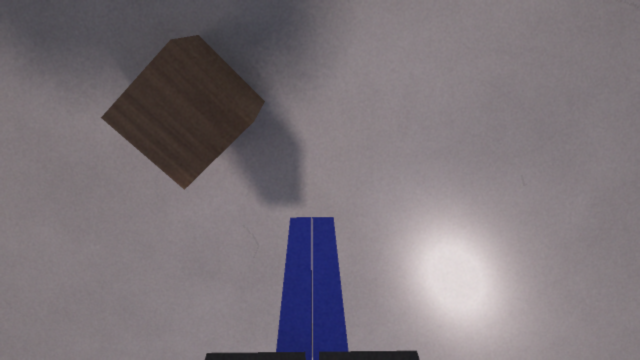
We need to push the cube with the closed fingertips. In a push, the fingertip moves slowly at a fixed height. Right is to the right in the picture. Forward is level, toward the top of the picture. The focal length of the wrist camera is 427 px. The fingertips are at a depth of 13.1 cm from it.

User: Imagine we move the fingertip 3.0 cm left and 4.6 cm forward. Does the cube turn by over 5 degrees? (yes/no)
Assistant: yes

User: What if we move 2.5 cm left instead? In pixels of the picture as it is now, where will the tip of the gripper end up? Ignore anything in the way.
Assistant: (230, 249)

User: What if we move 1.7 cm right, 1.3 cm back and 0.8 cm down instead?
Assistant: (361, 269)
